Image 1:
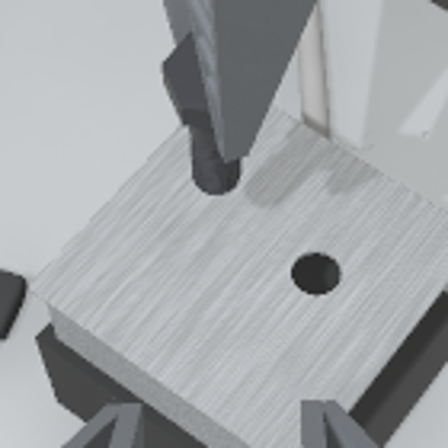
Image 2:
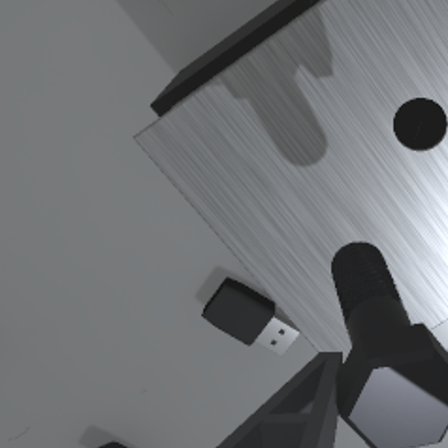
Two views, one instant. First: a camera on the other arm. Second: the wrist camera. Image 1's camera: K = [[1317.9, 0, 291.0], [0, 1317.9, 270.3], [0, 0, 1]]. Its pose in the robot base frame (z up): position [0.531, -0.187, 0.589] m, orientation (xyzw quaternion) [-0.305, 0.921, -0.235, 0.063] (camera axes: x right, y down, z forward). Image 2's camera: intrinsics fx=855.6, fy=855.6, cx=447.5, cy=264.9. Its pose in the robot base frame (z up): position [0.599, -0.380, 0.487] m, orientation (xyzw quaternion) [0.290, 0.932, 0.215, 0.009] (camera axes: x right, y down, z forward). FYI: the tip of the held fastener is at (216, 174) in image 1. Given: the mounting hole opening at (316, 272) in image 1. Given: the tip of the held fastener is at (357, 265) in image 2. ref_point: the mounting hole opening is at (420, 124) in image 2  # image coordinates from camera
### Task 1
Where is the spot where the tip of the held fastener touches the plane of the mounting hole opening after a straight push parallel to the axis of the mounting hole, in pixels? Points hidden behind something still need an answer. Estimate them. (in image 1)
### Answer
(219, 244)
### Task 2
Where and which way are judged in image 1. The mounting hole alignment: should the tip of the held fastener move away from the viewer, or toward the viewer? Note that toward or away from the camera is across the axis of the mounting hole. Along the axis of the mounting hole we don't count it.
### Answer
toward
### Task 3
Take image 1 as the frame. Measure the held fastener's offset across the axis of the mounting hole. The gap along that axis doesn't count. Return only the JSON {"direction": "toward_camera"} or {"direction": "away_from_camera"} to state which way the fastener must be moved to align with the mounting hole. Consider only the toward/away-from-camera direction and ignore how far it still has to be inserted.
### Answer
{"direction": "toward_camera"}
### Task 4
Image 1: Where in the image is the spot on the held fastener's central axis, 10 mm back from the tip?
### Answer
(216, 156)
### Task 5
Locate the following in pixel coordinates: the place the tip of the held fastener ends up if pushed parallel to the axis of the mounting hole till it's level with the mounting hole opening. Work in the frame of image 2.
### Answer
(356, 209)
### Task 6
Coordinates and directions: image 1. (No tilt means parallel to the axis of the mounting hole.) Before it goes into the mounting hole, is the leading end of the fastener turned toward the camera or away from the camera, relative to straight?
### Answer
away
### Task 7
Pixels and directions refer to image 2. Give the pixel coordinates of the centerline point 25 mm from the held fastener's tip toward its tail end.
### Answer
(377, 322)
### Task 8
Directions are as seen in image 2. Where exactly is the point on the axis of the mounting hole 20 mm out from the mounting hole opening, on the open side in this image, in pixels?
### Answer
(427, 148)
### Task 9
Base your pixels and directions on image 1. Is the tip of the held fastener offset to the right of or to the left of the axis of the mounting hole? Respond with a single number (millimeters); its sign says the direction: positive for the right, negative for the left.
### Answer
-26
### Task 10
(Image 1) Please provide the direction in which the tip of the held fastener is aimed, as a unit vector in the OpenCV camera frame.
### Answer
[-0.04, 0.34, 0.94]
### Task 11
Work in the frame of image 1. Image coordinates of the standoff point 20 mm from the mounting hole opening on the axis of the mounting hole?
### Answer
(319, 235)
